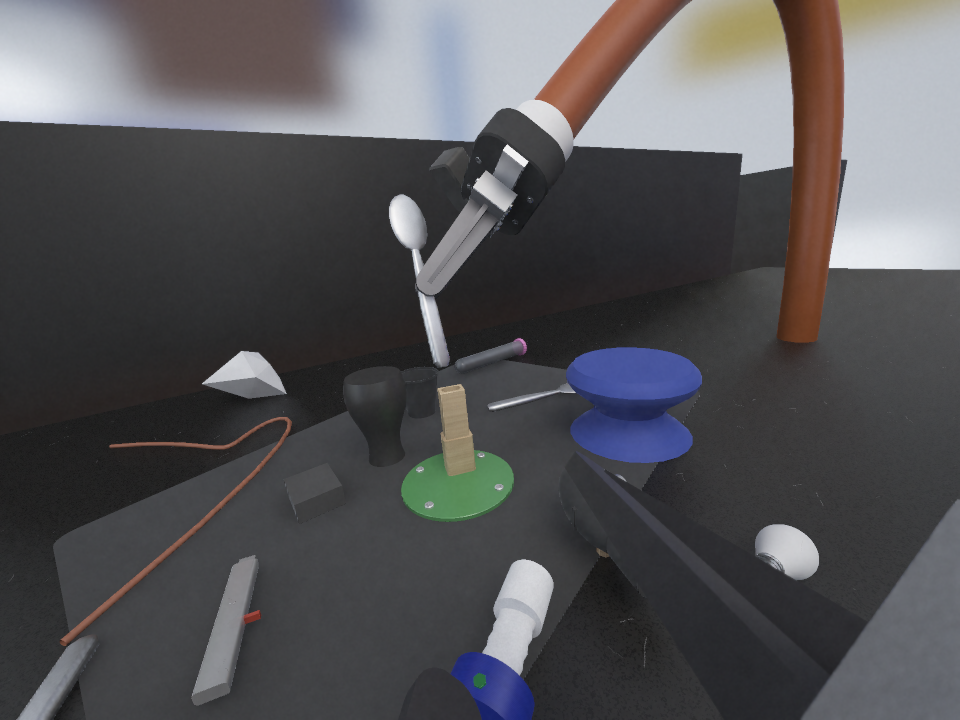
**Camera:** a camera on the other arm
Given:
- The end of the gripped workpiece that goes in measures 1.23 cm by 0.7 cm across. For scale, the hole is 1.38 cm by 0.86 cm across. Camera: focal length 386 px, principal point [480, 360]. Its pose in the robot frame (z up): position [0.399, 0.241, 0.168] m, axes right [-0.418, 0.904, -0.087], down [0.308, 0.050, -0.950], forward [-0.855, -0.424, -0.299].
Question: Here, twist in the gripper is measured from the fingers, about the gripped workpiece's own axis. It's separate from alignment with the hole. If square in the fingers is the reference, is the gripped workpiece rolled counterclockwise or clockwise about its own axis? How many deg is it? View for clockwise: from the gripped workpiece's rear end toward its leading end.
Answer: Counterclockwise, 22.9°
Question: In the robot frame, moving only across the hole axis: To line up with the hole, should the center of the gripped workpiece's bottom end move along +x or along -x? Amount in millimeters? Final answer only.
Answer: -x, 6.3 mm
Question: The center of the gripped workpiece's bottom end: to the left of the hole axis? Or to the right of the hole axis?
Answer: Left
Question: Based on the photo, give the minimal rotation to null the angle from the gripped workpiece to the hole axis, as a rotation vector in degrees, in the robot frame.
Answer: [-17, 15, 0]
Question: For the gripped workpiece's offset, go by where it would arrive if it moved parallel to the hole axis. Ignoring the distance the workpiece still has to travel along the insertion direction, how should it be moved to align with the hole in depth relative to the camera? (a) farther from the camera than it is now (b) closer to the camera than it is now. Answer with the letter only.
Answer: a
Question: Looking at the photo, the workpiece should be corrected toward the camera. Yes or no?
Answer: No
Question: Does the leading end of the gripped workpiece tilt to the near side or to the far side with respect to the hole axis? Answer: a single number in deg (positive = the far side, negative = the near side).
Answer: -21.7
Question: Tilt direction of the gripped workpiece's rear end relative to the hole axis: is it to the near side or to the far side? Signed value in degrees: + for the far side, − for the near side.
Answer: 21.7
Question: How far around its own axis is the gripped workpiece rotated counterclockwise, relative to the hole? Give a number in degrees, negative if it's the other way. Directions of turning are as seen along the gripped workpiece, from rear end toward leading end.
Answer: 22.9
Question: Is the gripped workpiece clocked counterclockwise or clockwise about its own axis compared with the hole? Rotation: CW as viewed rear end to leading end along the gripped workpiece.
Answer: Counterclockwise
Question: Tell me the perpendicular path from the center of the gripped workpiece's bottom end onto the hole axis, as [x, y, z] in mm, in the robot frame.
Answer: [-6.3, 0.2, 0.0]
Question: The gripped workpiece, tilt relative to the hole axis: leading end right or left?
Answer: Right
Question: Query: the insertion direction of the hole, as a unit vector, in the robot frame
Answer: [0.00, 0.00, -1.00]
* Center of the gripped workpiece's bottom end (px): [443, 366]
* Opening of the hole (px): [450, 388]
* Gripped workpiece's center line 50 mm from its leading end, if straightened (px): [434, 293]
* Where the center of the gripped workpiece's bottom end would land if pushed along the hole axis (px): [446, 392]
